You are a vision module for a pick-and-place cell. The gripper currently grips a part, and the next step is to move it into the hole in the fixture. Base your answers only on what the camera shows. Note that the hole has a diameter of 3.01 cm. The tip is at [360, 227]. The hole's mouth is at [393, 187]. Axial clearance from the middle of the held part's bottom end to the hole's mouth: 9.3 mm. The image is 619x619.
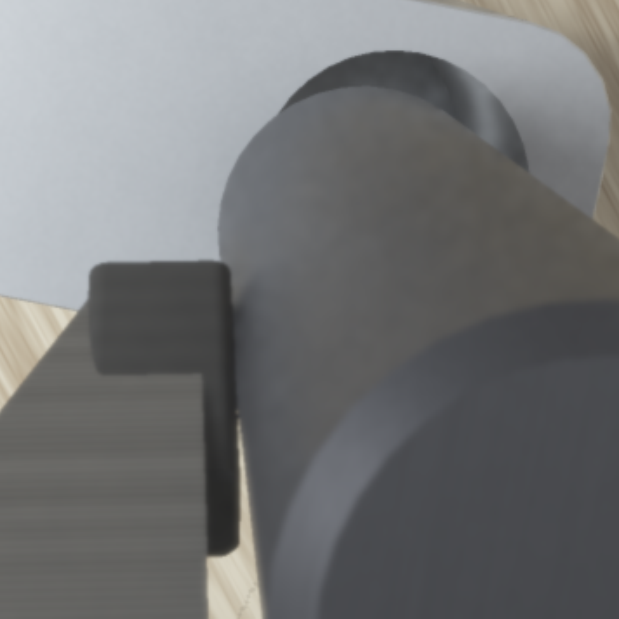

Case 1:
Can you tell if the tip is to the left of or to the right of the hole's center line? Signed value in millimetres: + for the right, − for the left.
-5
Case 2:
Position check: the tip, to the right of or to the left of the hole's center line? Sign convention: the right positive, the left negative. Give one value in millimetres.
-5
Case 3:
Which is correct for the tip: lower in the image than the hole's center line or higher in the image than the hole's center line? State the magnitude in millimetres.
3 mm lower
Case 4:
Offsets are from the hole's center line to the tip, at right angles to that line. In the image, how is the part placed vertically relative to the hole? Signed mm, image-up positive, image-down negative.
-3 mm
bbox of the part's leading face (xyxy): [237, 104, 483, 350]
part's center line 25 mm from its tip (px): [393, 284]
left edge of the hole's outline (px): [256, 187]
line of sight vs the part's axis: 13.1°
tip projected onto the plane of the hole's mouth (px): [350, 210]
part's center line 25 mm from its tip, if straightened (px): [394, 284]
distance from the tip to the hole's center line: 5 mm
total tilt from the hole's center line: 0.0°
